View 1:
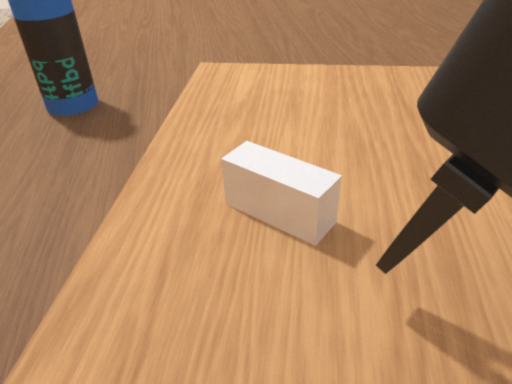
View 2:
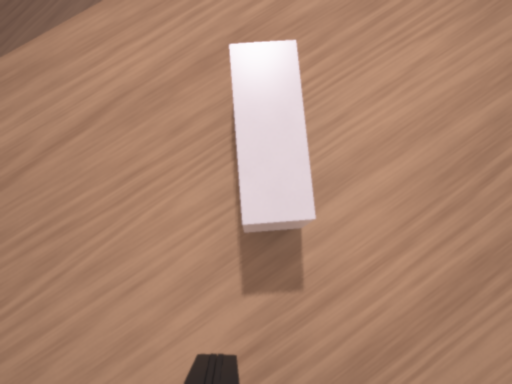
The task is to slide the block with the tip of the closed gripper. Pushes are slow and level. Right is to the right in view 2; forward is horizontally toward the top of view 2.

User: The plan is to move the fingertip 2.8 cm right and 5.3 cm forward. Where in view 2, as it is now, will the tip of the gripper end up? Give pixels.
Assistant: (298, 198)

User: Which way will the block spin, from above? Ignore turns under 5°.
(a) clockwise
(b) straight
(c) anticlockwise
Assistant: c
